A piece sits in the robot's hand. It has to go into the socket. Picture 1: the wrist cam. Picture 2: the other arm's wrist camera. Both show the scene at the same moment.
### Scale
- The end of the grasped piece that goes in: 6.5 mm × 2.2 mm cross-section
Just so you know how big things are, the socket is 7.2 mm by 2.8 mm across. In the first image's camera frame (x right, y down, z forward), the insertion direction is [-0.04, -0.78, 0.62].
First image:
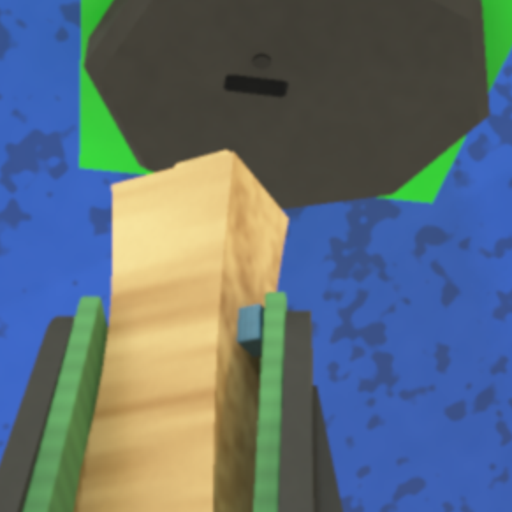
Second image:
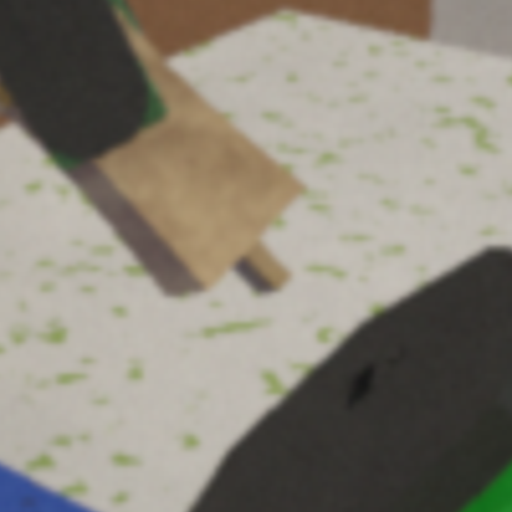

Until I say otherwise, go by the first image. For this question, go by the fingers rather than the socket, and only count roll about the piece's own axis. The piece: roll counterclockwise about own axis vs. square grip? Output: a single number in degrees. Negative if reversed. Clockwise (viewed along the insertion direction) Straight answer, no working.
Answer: +21
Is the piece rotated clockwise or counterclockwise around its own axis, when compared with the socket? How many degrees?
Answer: 34 degrees counterclockwise
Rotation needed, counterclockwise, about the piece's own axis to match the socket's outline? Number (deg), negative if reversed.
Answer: -34
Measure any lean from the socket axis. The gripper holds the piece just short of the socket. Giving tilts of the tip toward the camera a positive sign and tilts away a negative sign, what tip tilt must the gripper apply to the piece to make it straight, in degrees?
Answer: -2°
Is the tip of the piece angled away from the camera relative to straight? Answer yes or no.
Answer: no
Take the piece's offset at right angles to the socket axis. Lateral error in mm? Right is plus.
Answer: -5.1 mm
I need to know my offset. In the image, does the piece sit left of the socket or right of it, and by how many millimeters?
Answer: Left of it, 5.1 mm
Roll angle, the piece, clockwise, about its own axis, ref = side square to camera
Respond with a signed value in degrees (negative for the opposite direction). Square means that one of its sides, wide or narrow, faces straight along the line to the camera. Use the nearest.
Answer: -31
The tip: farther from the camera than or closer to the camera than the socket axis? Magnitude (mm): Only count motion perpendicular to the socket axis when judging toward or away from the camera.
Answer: 0.8 mm farther
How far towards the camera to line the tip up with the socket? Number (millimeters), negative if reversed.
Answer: +0.8
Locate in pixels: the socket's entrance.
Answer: [256, 85]
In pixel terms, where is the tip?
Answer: [205, 162]
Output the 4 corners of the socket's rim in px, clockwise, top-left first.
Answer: [226, 73], [289, 81], [285, 97], [222, 90]
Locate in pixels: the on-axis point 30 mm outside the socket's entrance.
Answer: [251, 323]
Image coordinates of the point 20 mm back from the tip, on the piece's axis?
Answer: [192, 335]
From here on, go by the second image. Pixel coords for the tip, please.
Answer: [275, 285]
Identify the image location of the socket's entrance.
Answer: [361, 385]
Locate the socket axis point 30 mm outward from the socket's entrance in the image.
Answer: [124, 129]
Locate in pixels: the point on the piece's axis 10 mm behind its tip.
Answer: [196, 203]
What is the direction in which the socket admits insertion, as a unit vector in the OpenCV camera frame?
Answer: [0.64, 0.69, 0.32]
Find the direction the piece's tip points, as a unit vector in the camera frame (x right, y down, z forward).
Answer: [0.67, 0.68, 0.31]
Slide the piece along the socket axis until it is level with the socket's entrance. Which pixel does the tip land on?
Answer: [354, 371]
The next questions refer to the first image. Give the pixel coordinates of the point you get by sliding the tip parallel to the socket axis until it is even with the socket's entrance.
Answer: [210, 88]
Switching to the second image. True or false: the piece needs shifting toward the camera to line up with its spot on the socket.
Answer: True
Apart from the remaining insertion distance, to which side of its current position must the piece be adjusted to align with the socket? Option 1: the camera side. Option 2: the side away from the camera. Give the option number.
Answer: 1
